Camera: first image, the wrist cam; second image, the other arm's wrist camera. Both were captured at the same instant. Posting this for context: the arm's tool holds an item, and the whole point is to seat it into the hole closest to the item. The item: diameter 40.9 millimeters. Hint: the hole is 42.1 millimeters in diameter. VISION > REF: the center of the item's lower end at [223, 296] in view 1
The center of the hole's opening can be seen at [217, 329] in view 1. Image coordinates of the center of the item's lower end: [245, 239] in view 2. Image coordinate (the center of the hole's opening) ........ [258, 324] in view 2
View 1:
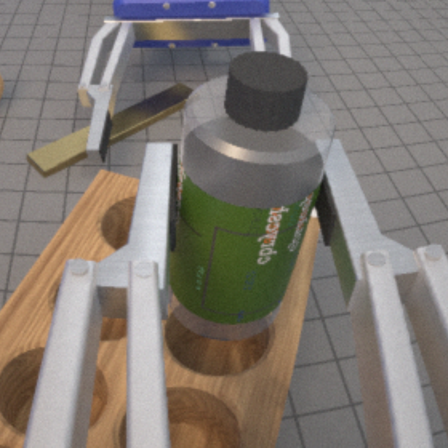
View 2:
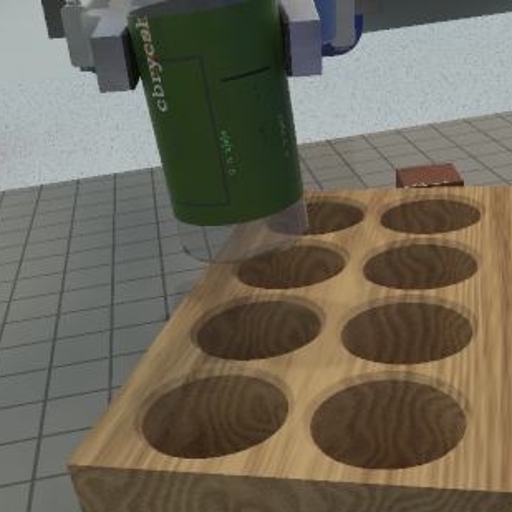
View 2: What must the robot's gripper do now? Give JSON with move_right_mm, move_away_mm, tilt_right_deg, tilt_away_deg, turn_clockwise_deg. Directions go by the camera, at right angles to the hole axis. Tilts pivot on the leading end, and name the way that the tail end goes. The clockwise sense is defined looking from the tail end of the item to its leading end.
{"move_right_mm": -0.1, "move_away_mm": -3.5, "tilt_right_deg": 2, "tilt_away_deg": -1, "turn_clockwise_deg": 0}
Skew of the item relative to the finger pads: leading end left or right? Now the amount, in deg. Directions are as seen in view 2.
right, 5 degrees
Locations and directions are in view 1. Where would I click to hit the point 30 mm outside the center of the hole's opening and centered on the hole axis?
[223, 287]
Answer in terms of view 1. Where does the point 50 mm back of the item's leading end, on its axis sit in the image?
[243, 203]
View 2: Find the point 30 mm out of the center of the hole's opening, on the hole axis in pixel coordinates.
[245, 240]
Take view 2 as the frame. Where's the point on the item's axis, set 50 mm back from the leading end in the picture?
[214, 73]
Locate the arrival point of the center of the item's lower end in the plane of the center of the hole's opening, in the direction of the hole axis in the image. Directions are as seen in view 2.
[257, 319]
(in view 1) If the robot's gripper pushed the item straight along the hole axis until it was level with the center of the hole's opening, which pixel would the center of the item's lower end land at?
[218, 336]
